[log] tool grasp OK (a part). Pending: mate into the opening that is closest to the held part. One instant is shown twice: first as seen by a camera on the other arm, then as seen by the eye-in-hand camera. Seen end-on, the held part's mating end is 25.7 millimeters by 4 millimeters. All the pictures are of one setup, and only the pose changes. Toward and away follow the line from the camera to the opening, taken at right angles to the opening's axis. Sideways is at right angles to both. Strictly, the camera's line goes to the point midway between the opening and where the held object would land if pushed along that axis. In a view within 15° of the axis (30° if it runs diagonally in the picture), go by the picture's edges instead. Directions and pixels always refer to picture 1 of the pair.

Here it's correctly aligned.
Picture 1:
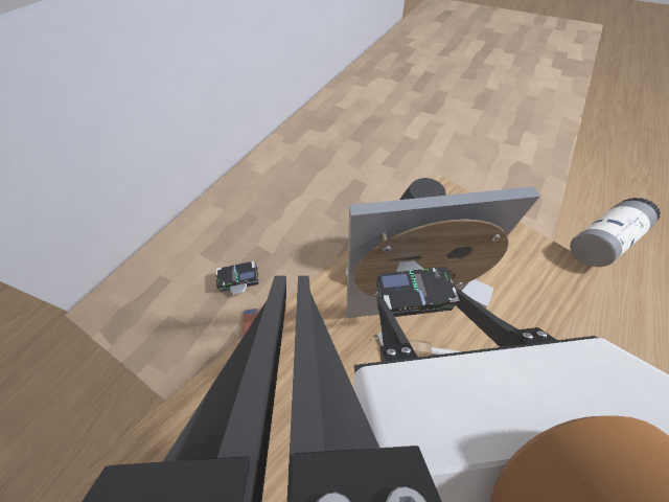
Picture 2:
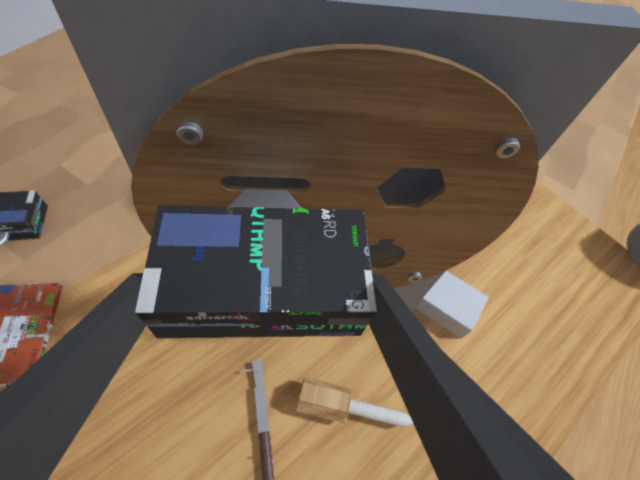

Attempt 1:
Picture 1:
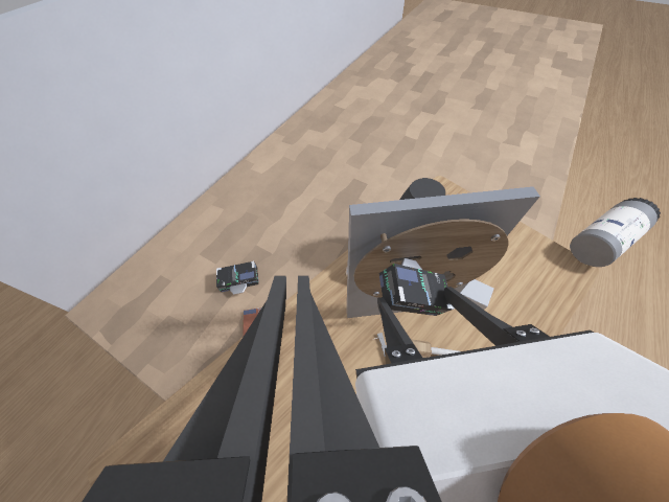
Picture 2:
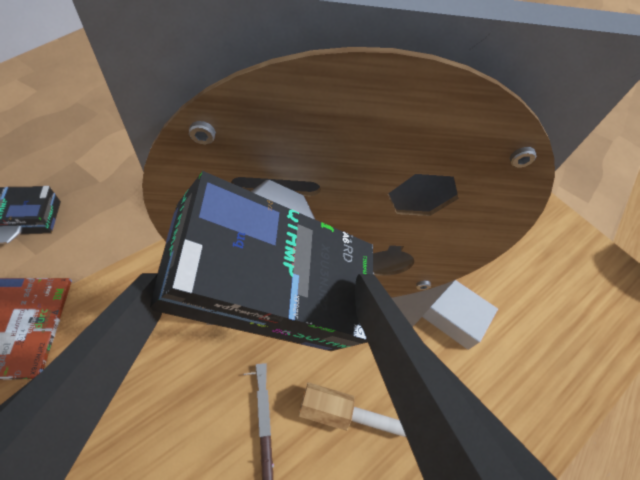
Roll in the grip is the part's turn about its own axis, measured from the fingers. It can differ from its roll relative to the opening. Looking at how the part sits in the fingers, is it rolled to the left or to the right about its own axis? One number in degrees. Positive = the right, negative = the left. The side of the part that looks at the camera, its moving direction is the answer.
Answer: 30
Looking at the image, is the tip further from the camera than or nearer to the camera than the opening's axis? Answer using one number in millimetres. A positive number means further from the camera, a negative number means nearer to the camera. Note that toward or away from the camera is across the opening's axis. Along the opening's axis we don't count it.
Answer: -0.1
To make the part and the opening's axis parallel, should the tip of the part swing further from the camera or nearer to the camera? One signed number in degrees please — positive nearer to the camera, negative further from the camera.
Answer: -2
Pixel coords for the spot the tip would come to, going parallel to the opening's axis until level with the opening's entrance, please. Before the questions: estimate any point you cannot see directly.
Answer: (409, 258)
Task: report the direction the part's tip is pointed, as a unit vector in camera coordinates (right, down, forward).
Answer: [-0.06, -0.87, 0.49]

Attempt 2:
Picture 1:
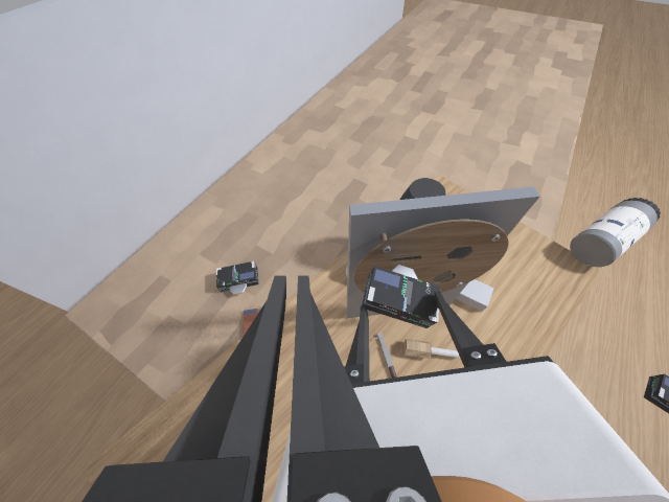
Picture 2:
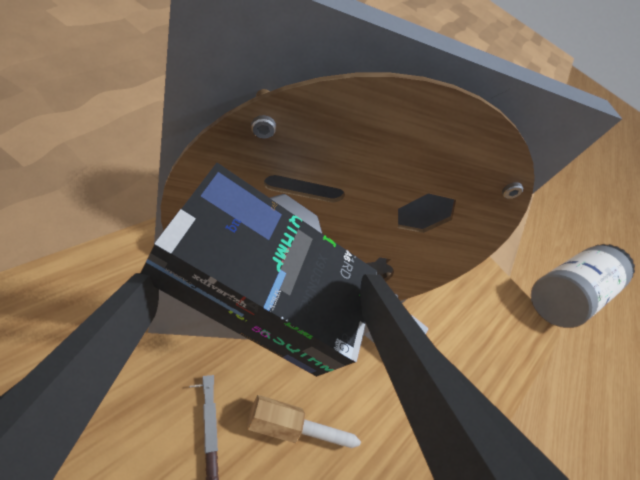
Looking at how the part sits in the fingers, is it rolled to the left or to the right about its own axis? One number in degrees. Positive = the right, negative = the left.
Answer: 28
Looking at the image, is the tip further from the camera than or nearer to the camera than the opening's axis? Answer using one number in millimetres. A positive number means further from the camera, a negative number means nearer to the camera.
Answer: 0.9
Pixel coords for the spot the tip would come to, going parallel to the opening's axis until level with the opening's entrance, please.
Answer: (403, 260)
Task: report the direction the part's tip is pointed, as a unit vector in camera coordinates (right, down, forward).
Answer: [0.25, -0.82, 0.51]
